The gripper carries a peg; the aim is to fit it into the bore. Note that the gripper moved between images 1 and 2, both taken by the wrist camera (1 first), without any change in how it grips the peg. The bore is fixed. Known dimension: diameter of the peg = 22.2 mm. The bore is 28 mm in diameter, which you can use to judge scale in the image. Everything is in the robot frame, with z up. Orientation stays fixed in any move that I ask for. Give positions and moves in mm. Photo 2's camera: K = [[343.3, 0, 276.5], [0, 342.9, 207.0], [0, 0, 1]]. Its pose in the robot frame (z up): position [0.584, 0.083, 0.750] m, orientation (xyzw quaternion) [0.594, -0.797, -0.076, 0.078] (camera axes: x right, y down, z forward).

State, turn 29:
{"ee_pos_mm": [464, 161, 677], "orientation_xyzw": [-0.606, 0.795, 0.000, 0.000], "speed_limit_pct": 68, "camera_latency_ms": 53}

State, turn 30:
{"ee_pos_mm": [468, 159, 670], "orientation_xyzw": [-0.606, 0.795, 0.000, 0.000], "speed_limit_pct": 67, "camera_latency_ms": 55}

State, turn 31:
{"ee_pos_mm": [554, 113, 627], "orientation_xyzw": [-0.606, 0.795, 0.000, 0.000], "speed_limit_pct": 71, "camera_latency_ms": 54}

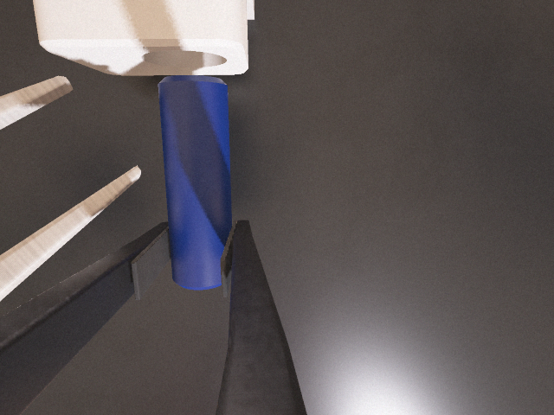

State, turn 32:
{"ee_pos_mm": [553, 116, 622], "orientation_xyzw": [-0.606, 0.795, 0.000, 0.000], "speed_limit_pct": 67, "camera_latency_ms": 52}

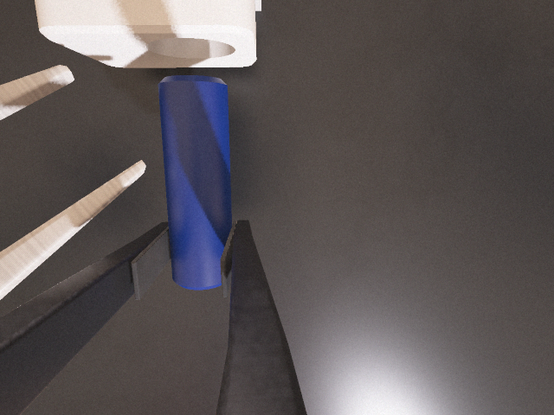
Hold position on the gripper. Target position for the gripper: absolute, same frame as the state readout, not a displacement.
[553, 116, 622]
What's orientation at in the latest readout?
[-0.606, 0.795, 0.000, 0.000]
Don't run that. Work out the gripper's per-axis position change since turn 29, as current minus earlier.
[89, -45, -55]
